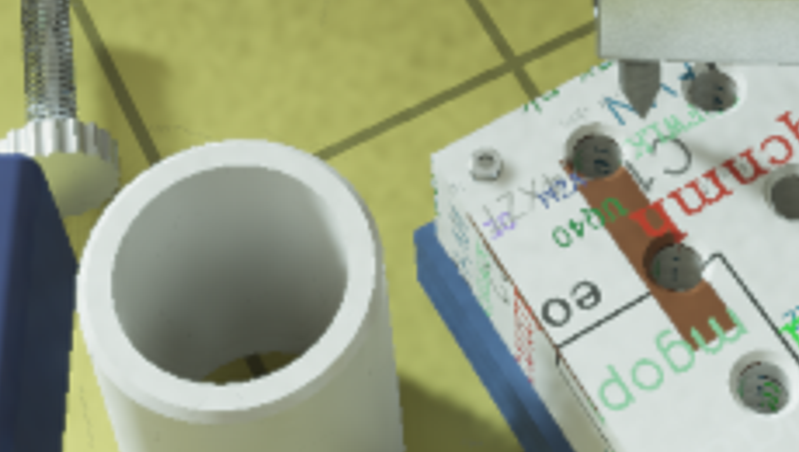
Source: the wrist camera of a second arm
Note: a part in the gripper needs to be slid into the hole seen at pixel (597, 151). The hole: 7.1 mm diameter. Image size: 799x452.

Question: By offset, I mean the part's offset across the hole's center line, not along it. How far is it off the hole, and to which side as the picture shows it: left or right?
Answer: 6.1 mm to the right

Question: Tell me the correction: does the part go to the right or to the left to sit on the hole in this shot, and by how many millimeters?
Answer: To the left, 6.1 millimeters

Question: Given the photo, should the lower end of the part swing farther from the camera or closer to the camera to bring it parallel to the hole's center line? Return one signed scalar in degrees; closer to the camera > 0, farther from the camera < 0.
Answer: 0.6

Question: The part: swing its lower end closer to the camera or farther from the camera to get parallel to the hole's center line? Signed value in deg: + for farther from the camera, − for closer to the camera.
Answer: -0.6

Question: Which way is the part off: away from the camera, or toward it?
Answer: away

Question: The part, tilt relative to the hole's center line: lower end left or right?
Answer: right

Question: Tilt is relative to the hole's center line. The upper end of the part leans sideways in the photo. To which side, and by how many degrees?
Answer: Left, 3.8°
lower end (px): (643, 117)
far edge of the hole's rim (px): (598, 129)
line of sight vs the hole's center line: 30.9 degrees
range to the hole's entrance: 31.7 cm
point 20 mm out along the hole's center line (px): (599, 70)
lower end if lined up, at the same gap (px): (597, 143)
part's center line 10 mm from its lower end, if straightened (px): (645, 77)
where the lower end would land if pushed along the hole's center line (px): (642, 126)
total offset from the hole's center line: 7.5 mm
